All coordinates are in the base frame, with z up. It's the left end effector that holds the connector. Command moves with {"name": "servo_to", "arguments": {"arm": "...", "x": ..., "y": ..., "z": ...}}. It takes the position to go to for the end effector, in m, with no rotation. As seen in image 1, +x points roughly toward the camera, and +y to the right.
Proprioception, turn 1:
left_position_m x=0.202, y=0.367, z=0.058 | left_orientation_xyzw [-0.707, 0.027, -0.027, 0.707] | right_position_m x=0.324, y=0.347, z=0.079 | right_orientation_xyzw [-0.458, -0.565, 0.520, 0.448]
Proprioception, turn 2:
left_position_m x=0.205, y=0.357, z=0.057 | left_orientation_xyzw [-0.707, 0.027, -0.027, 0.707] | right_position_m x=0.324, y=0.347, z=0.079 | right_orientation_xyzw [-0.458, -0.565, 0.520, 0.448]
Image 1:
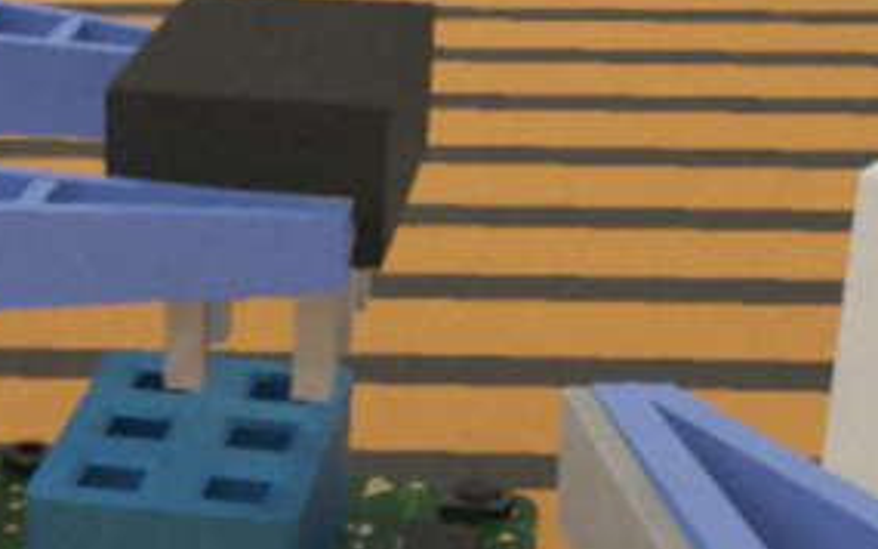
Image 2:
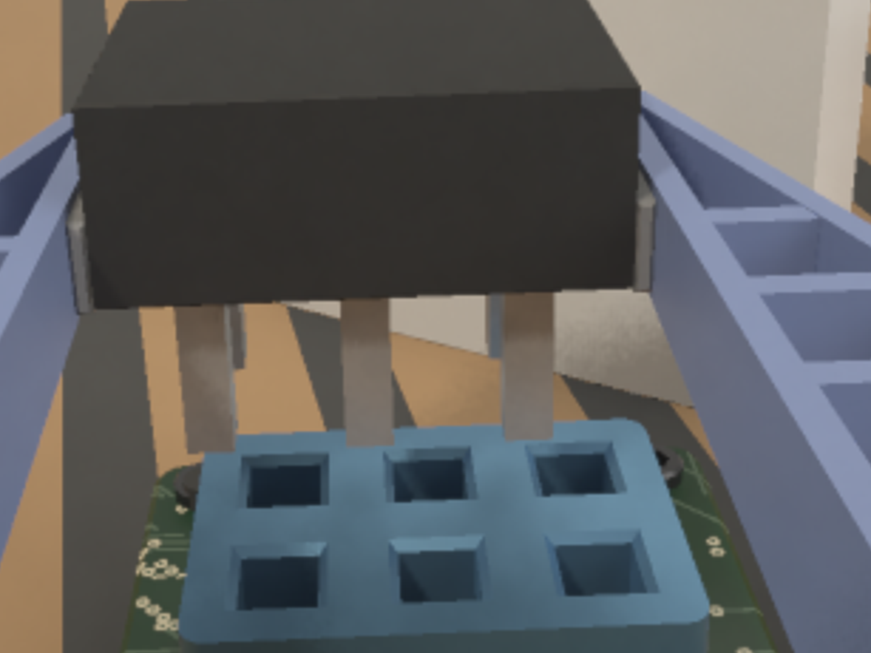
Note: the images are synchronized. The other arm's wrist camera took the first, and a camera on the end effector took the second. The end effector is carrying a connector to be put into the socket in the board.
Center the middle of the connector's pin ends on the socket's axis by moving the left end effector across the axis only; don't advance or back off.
{"name": "servo_to", "arguments": {"arm": "left", "x": 0.209, "y": 0.350, "z": 0.057}}
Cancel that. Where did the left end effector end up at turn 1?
x=0.202, y=0.367, z=0.058
